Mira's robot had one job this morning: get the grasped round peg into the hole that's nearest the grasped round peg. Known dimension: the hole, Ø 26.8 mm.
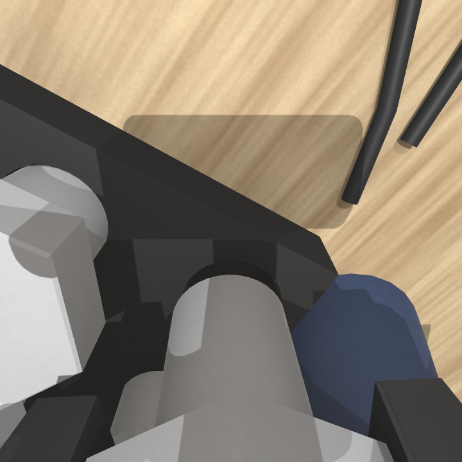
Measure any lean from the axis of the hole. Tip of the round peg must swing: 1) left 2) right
2
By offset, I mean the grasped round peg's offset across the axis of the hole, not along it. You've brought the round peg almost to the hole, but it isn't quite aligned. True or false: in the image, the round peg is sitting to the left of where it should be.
True
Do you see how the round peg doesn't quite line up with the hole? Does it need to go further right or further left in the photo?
It needs to go further right.
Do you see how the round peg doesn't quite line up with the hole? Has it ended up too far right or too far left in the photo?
It's ended up too far left.
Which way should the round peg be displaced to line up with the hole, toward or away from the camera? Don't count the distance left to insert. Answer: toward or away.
away
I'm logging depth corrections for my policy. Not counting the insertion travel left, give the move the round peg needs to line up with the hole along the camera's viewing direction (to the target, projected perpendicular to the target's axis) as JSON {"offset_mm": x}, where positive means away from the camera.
{"offset_mm": 4.0}
